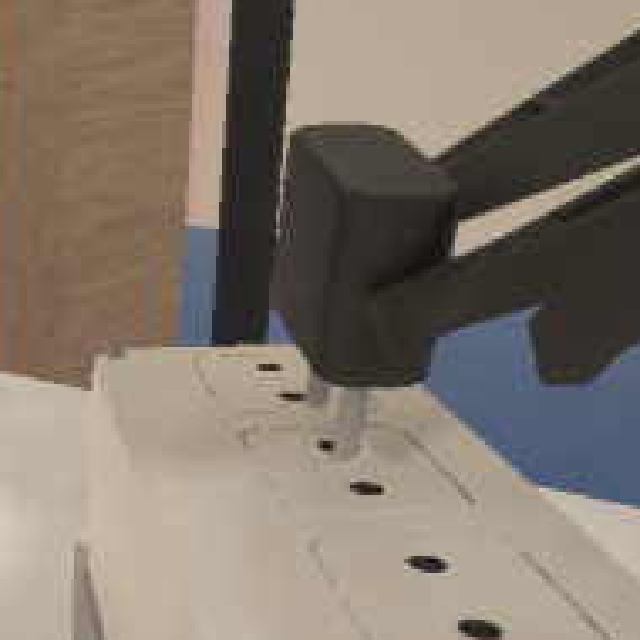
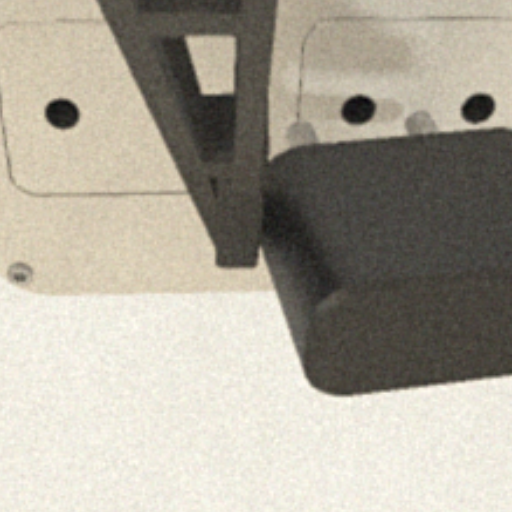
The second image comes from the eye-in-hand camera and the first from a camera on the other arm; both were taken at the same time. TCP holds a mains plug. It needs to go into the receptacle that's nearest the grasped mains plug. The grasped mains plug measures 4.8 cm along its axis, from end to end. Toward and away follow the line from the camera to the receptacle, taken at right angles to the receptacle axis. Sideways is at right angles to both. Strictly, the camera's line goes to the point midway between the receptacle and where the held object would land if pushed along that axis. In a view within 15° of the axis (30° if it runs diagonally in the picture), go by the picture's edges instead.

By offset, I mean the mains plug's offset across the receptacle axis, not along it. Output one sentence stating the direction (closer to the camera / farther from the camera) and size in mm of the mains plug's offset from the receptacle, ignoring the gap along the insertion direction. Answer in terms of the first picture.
The mains plug is 9.1 mm farther from the camera.
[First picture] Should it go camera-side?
Yes.
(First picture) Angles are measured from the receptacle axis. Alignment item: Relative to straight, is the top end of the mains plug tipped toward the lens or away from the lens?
The top end is tipped 7° toward the lens.
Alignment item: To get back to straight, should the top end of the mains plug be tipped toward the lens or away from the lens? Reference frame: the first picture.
The top end should be tipped 7° away from the lens.
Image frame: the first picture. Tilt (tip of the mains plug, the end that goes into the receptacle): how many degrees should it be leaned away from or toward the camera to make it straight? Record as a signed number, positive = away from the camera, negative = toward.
-7°
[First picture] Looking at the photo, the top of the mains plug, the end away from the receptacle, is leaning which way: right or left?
right
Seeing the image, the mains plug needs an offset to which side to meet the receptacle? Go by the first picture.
The right
